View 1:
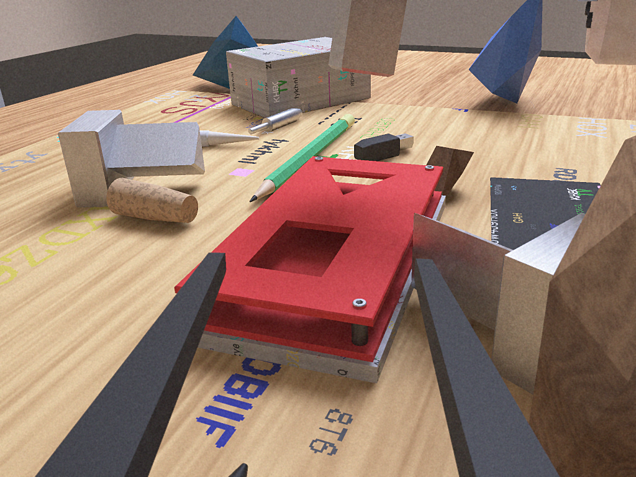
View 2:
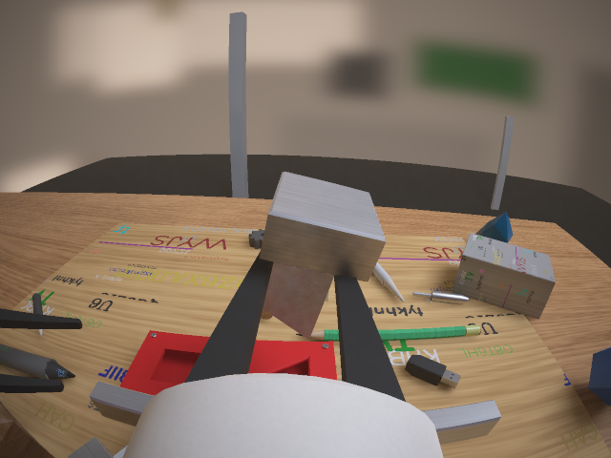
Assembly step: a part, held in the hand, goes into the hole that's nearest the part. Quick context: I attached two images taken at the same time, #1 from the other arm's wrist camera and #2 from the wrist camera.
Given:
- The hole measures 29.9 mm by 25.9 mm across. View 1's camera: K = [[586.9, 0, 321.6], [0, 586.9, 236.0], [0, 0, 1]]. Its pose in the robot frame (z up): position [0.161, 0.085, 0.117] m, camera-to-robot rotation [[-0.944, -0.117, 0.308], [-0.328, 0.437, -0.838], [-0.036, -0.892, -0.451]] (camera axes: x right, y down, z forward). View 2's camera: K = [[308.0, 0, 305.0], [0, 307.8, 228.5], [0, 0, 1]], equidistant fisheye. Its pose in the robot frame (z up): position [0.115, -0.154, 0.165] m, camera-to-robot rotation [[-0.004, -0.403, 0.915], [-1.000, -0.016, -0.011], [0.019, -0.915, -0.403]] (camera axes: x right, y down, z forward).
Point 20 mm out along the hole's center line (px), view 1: (354, 135)
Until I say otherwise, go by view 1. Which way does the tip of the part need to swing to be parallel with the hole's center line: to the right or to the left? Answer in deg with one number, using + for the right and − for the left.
10
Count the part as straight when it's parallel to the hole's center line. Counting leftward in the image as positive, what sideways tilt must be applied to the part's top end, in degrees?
10°
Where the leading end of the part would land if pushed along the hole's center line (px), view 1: (355, 179)
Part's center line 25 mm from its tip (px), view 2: (304, 276)
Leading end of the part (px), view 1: (354, 72)
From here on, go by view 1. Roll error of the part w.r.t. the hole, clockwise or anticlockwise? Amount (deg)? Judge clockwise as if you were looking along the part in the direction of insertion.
2° clockwise
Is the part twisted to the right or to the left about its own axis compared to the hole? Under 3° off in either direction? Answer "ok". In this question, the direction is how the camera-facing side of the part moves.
ok
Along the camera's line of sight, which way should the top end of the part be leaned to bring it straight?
Toward the camera
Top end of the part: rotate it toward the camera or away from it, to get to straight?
Toward
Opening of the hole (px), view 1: (355, 179)
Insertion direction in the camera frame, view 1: [0.04, 0.89, 0.45]
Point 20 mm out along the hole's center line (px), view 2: (293, 352)
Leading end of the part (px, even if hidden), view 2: (292, 315)
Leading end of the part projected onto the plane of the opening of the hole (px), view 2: (293, 375)
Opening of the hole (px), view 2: (293, 375)
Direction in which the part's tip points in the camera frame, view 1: [-0.14, 0.95, 0.29]
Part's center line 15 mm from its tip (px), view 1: (360, 33)
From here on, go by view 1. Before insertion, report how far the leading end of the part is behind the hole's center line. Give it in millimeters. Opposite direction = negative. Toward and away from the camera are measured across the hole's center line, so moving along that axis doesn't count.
-0.2
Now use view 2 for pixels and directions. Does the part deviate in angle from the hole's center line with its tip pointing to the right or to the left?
Left
